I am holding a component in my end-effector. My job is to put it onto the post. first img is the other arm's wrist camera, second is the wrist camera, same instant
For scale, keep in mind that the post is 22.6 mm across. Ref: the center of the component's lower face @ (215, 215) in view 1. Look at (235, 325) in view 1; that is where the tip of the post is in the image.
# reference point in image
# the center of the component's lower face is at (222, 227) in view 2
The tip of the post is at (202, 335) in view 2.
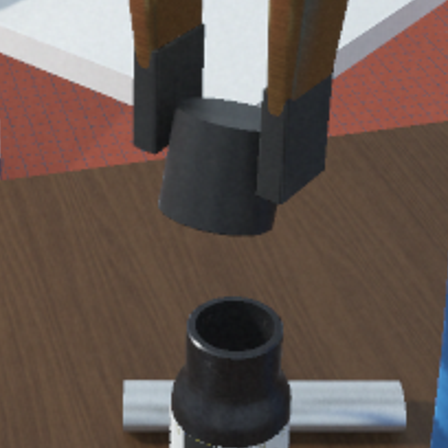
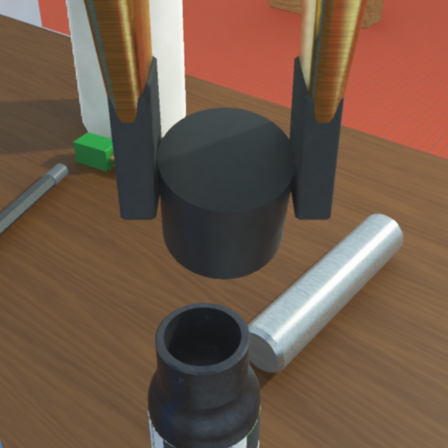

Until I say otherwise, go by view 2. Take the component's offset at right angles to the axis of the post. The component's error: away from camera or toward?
Away from the camera.

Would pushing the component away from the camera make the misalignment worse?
Yes

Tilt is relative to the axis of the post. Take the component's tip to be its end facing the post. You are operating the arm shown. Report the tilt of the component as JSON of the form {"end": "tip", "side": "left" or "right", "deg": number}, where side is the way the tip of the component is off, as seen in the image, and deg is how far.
{"end": "tip", "side": "left", "deg": 1.6}

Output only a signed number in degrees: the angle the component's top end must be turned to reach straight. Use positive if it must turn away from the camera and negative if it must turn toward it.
18.3

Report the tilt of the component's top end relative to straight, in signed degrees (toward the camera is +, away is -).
+18.3°
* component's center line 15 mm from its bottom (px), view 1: (227, 150)
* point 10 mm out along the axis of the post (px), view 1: (236, 290)
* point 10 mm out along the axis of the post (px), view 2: (201, 304)
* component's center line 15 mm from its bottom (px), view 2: (225, 184)
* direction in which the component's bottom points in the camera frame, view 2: [-0.04, 0.65, 0.76]
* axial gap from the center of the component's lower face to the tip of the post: 30 mm
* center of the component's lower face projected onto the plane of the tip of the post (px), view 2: (222, 326)
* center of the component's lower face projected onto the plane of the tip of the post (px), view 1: (211, 323)

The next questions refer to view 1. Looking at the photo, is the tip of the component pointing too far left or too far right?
It's pointing too far left.

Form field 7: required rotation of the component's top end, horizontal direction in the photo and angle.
Left, 7.9°
